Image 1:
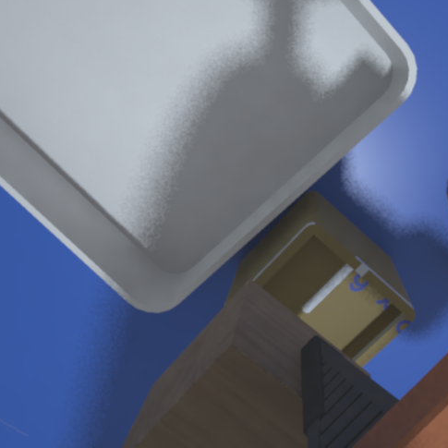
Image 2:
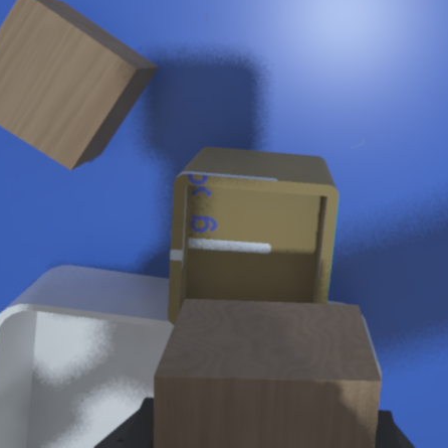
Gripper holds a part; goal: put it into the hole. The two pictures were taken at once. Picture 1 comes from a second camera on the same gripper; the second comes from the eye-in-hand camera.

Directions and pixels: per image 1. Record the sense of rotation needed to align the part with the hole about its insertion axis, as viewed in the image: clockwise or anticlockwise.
clockwise
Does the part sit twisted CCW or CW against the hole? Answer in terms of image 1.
It sits twisted 2° CCW.
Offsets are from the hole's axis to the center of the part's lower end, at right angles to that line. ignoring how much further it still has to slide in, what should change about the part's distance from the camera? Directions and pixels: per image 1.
make it farther
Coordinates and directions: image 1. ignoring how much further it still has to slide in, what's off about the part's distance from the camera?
it's too close
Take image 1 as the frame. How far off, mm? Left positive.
15.4 mm
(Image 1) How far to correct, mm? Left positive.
-15.4 mm
